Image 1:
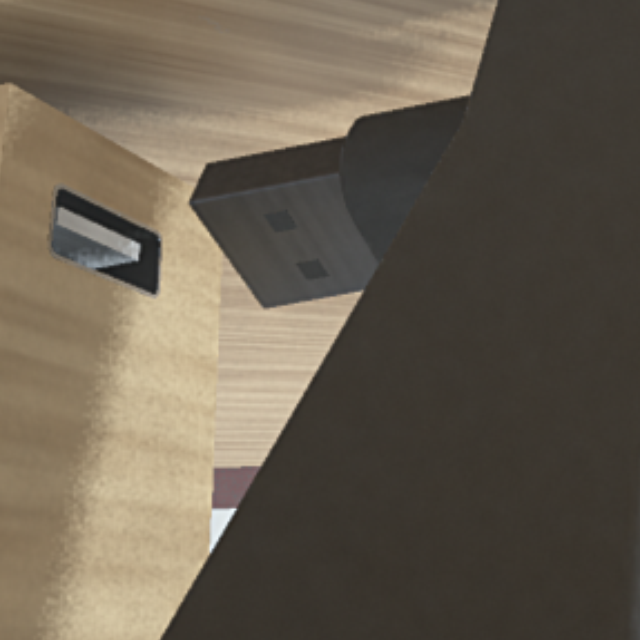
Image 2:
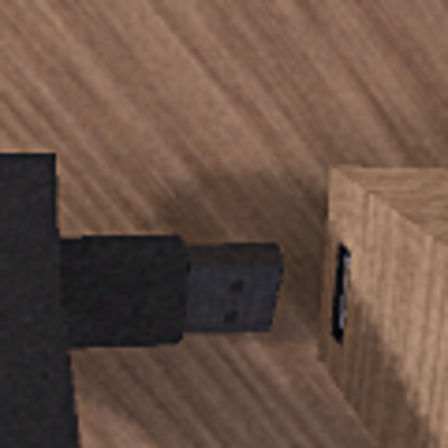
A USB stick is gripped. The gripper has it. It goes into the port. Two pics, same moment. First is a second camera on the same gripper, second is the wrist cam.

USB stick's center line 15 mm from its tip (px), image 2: (157, 291)
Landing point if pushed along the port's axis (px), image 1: (118, 260)
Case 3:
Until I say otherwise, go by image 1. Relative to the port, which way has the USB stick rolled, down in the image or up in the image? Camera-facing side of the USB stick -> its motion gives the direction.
Up
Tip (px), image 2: (274, 288)
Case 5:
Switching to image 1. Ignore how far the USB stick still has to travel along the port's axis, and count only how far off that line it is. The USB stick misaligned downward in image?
Yes
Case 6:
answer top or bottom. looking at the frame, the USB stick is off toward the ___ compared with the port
bottom
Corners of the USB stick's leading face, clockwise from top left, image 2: (278, 241), (285, 266), (270, 333), (264, 308)
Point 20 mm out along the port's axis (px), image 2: (189, 296)
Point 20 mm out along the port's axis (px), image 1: (360, 195)
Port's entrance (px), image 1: (109, 243)
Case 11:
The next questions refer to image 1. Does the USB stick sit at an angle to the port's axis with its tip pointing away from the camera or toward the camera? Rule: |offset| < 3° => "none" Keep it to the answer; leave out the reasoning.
none
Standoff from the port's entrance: 9 mm
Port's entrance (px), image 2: (340, 294)
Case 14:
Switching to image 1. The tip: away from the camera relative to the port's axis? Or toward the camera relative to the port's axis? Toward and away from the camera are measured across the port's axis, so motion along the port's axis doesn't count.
Away
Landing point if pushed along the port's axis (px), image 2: (343, 287)
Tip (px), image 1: (233, 238)
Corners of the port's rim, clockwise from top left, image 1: (56, 185), (160, 236), (156, 296), (50, 252)
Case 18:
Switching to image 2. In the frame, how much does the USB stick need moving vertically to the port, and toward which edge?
1 mm, toward the bottom edge
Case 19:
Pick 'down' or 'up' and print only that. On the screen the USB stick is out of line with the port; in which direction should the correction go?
down
